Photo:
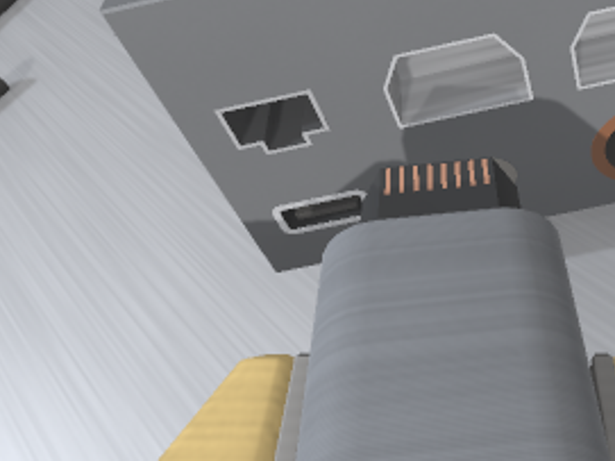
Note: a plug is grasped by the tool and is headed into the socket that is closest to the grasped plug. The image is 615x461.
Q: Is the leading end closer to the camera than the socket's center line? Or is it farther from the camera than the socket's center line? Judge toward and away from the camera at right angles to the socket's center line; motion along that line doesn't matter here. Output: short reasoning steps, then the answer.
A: Leading end at (440, 200), socket at (455, 80)
Gap along the axis ≈ 16.0 mm
Pushed straight in, it lands at (433, 95)
Its miss has a component of 12.7 px farther from the camera
Scale that way ≈ 5.22 px/mm
Offset = 12.7 / 5.22 = 2.4 mm
=> farther
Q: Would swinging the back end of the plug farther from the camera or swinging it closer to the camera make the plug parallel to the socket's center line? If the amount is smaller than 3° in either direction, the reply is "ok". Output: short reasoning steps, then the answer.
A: Leading end at (440, 200)
20 mm back along its center line: (449, 379)
If it were straight, that would be at (454, 393)
The difference has a component of 12.7 px closer to the camera
At about 5.15 px/mm, that's 12.7 / 5.15 = 2.5 mm
Its back end leans asin(2.5 / 20) = 7° that way, so its leading end points farther from the camera
=> farther
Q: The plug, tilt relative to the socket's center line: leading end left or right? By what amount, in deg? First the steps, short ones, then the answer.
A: Leading end at (440, 200)
20 mm back along its center line: (449, 379)
If it were straight, that would be at (454, 393)
The difference has a component of 3.4 px left
At about 11.05 px/mm, that's 3.4 / 11.05 = 0.3 mm
Its back end leans asin(0.3 / 20) = 1° that way, so its leading end points right
=> 1° right
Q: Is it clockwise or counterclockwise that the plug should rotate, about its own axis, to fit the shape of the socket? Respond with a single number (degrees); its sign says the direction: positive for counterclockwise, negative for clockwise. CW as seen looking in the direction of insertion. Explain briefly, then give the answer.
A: Across its leading end, its midline runs from (363, 207) to (517, 192)
Matched to the socket, that would run from (366, 215) to (515, 184)
So it's rolled about 9° clockwise
=> 9
